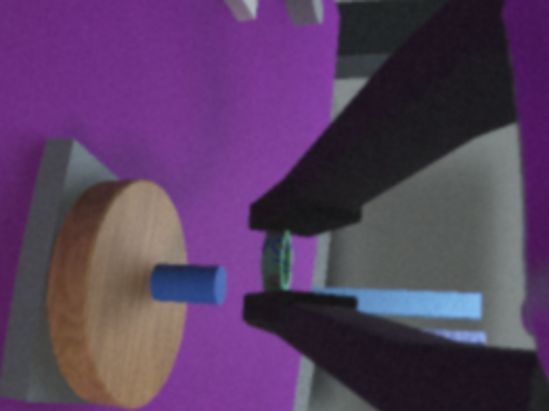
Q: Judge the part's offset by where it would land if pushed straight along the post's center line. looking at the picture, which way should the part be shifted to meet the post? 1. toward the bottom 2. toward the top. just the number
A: 1
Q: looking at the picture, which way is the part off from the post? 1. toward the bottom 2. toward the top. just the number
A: 2
